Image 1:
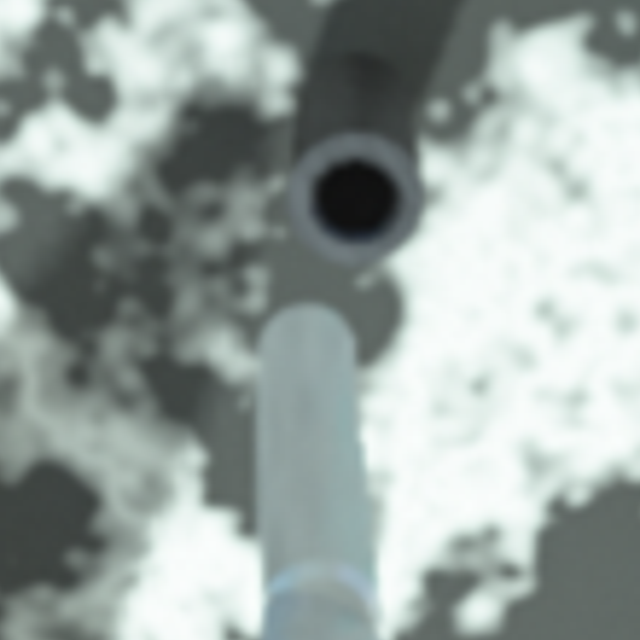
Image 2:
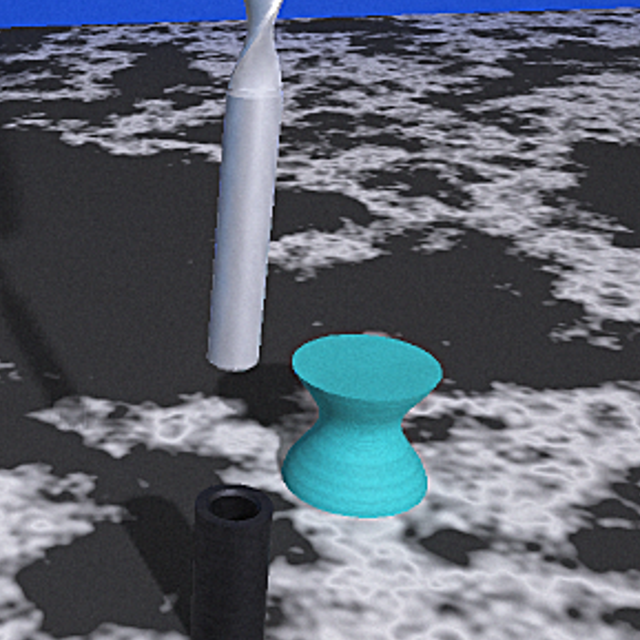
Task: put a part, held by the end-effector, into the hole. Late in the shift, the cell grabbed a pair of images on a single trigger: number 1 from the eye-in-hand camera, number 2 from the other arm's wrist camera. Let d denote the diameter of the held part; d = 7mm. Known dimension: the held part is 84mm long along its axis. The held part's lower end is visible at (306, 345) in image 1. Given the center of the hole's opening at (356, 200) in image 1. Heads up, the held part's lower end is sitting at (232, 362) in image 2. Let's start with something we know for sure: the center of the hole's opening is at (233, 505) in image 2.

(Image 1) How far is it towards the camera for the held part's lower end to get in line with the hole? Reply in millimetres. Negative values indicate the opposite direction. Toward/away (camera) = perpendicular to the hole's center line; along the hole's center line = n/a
2
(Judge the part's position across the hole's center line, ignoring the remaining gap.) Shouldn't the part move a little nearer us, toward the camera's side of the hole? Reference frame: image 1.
Yes
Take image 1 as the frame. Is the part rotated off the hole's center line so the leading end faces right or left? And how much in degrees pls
left, 2 degrees
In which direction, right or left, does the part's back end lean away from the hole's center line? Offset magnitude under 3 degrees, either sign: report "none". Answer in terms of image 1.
none
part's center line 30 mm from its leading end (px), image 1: (317, 549)
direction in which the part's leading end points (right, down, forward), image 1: [-0.04, -0.35, 0.94]
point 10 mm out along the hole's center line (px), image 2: (236, 450)
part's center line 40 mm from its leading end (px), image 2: (256, 70)
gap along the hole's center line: 27 mm
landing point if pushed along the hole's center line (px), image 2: (224, 519)
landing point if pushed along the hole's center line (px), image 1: (313, 220)
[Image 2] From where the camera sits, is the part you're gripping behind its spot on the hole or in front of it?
In front
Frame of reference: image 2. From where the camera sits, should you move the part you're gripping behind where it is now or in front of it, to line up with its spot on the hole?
Behind
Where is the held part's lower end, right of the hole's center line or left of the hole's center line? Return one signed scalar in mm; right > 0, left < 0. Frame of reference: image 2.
-1
